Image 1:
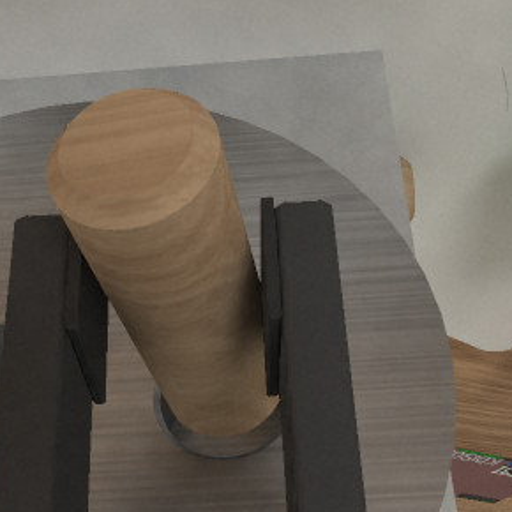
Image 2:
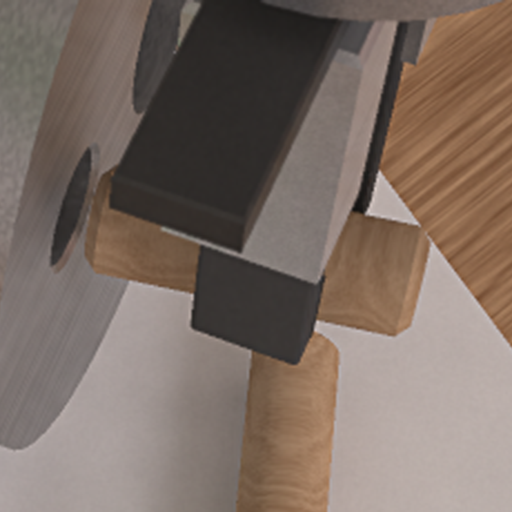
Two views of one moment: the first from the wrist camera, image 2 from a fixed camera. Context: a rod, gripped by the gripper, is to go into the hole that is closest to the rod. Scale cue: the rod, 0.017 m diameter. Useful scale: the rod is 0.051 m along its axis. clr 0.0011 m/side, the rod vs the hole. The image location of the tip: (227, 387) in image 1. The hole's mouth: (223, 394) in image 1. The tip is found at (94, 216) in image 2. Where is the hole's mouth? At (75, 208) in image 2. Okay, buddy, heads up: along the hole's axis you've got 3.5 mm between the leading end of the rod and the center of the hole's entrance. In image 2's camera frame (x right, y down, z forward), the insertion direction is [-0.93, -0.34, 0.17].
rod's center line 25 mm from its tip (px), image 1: (188, 293)
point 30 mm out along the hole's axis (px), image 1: (207, 278)
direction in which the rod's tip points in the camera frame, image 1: [0.20, 0.45, 0.87]
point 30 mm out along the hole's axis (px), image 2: (257, 267)
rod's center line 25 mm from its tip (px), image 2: (252, 249)
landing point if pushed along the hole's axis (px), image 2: (73, 209)
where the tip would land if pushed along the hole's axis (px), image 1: (228, 398)
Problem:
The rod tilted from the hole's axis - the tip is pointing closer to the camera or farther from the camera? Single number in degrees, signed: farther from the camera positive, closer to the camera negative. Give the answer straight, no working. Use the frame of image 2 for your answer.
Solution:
-4
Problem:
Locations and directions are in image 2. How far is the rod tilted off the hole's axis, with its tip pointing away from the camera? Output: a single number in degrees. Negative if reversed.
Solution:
-4
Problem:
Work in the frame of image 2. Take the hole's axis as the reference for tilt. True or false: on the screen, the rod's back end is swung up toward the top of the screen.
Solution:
True
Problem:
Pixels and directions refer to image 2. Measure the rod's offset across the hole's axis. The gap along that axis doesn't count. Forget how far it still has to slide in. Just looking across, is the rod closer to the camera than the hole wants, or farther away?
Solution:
closer
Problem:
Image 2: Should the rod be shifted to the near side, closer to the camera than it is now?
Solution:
No
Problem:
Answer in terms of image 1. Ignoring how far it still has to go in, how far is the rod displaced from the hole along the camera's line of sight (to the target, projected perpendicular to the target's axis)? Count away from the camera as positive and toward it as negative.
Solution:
-0.8 mm
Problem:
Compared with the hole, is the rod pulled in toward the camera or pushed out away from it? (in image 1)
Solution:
Pulled in
